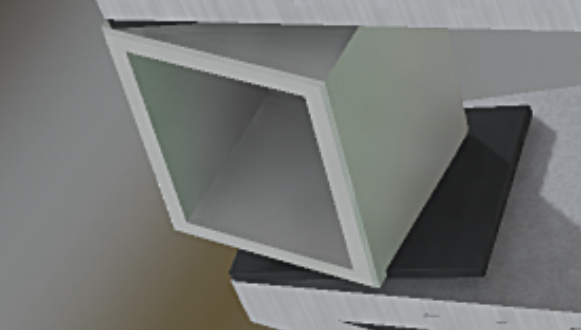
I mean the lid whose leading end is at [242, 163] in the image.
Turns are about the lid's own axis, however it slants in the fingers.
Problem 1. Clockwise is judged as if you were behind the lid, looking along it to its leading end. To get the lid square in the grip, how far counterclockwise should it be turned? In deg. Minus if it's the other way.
-10
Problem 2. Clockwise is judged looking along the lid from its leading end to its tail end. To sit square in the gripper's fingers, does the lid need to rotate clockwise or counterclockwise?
Counterclockwise
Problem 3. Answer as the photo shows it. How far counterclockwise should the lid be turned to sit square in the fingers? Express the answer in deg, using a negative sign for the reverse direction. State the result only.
10
